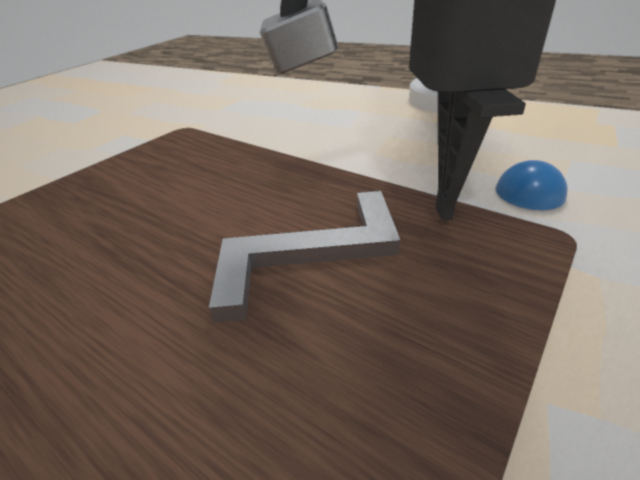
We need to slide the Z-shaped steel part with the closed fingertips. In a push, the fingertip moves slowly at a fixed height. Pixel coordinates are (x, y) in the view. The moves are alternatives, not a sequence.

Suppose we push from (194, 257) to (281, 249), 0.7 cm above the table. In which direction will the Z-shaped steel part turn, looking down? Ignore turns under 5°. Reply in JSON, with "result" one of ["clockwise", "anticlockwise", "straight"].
{"result": "straight"}

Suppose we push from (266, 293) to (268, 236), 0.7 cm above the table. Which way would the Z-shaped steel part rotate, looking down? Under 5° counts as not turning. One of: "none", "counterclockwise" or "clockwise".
clockwise

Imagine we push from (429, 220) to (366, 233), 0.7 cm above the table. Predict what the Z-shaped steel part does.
It slides along with almost no turn.

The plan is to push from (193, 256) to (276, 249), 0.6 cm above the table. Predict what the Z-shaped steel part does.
It slides along with almost no turn.

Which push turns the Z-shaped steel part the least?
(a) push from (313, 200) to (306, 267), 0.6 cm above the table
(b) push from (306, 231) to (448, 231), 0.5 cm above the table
(a)

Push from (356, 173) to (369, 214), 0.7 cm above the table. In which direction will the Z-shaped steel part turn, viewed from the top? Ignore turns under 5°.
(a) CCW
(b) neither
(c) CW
c

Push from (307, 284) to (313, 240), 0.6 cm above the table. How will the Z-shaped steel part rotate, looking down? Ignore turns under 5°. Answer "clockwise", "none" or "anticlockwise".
none

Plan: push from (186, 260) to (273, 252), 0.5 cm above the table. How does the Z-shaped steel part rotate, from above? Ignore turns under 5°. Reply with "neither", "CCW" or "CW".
neither
